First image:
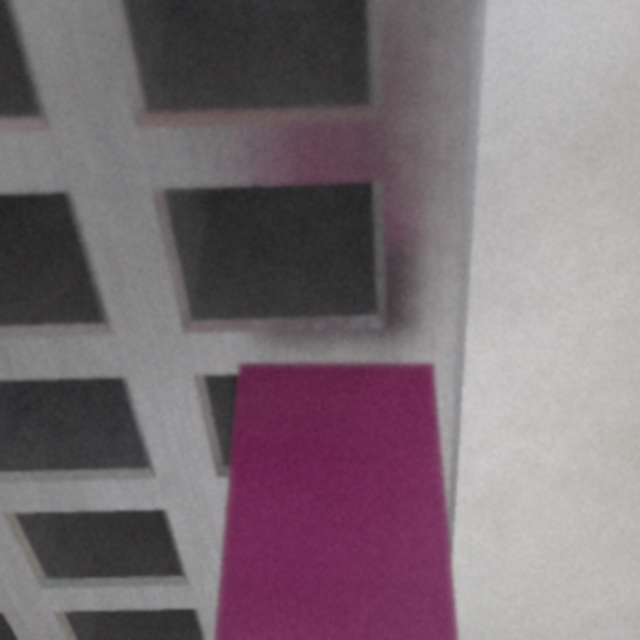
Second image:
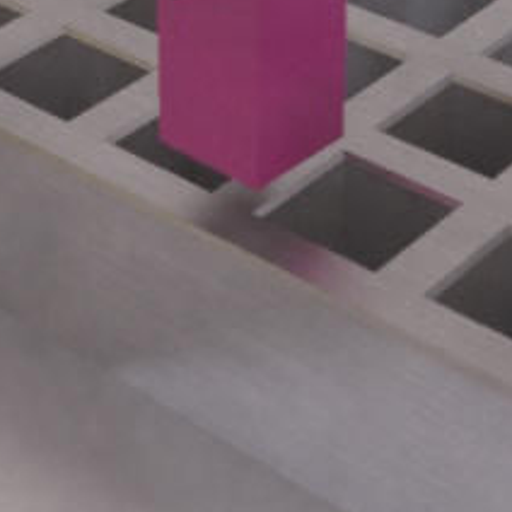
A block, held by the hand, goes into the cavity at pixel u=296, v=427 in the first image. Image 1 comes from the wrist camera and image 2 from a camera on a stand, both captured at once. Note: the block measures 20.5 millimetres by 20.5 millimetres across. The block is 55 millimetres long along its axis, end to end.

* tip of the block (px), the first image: (336, 414)
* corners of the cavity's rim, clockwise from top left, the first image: (202, 379), (379, 375), (381, 469), (223, 473)
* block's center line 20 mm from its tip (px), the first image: (336, 597)
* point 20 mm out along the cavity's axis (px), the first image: (291, 585)
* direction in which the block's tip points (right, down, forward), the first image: [0.00, -0.63, 0.78]
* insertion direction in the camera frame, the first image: [0.00, -0.63, 0.78]
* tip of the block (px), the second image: (251, 141)
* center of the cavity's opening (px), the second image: (203, 135)
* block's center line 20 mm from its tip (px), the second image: (251, 30)
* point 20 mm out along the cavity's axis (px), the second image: (202, 29)
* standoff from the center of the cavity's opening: 8.0 mm
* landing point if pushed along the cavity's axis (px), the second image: (251, 184)
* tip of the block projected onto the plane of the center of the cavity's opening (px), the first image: (336, 355)
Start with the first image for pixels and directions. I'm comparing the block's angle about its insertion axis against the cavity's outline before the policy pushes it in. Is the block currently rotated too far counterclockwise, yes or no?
No.
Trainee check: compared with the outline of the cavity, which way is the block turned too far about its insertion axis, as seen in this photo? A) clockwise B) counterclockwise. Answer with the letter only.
A
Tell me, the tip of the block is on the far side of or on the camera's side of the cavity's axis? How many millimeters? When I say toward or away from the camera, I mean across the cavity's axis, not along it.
camera's side, 15.4 mm
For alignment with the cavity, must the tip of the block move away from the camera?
yes
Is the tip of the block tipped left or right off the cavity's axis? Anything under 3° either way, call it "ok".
ok
